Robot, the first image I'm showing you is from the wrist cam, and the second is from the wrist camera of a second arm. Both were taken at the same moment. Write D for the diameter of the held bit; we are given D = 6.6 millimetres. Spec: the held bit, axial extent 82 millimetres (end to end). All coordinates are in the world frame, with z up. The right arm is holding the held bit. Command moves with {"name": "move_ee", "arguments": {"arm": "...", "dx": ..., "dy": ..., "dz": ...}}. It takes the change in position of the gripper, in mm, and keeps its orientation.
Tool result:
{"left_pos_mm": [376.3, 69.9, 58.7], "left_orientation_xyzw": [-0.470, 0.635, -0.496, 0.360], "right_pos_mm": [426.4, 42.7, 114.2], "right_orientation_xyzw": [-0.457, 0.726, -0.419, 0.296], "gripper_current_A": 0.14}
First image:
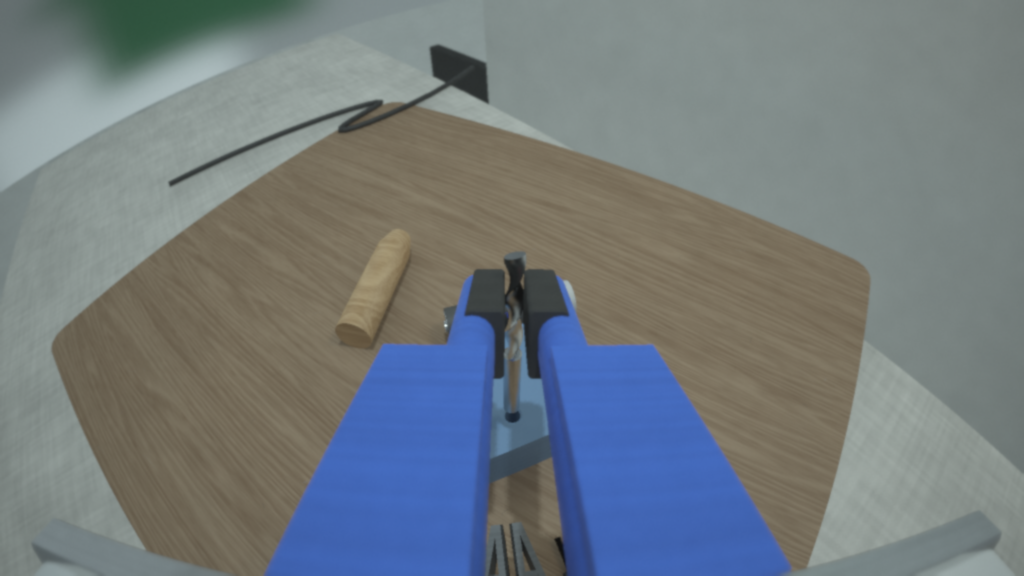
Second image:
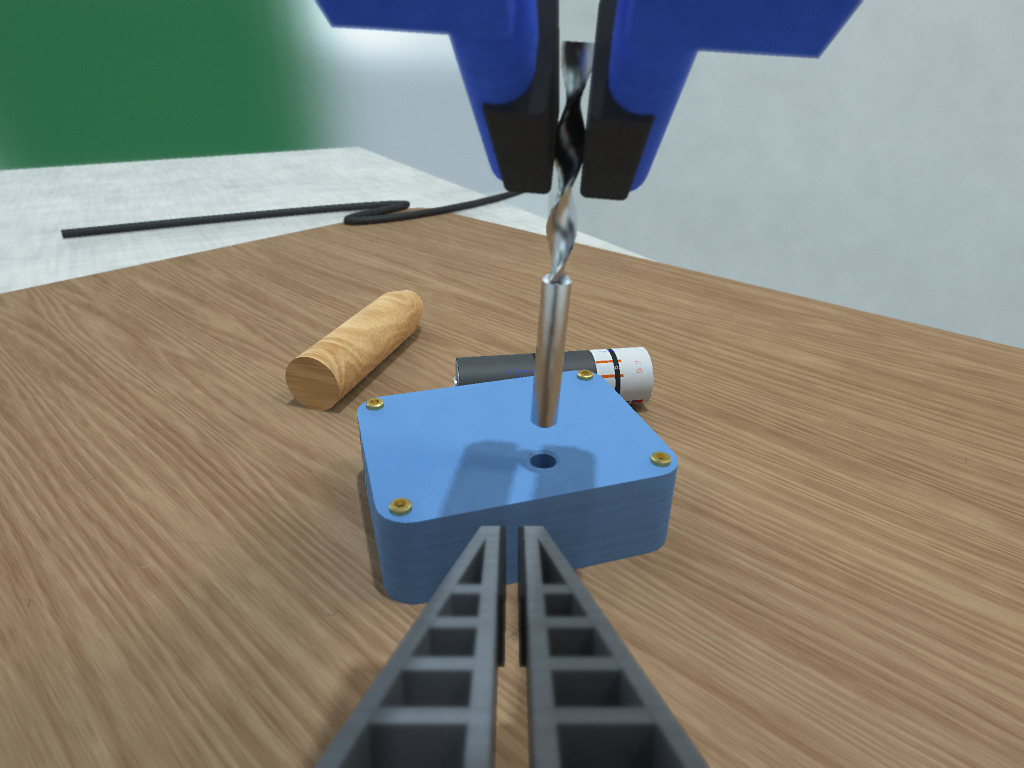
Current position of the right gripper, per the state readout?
[426.4, 42.7, 114.2]
